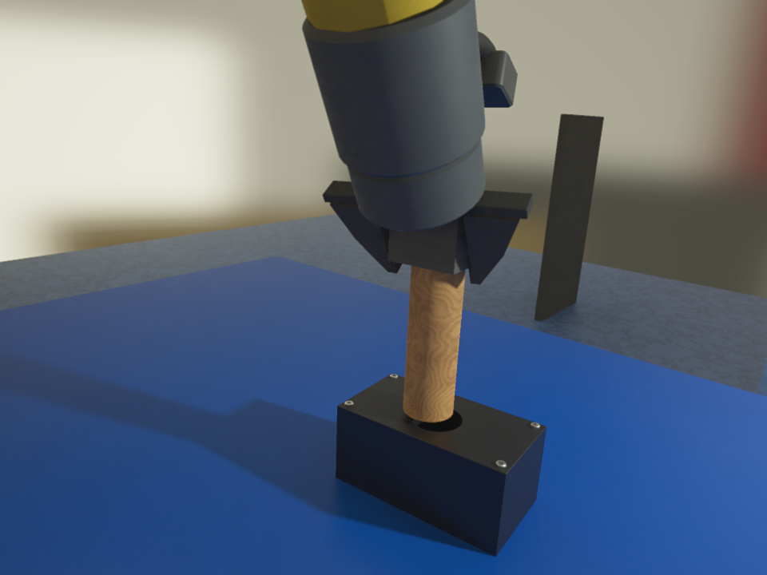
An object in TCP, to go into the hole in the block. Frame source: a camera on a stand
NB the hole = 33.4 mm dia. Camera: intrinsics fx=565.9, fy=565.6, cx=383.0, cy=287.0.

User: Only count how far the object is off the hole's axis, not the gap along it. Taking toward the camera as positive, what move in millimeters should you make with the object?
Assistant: 2.7 mm
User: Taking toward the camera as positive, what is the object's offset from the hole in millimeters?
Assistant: -2.7 mm
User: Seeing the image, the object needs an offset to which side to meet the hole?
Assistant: The right
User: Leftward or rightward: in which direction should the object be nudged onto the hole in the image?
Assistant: Rightward
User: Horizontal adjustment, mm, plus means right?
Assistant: 5.5 mm
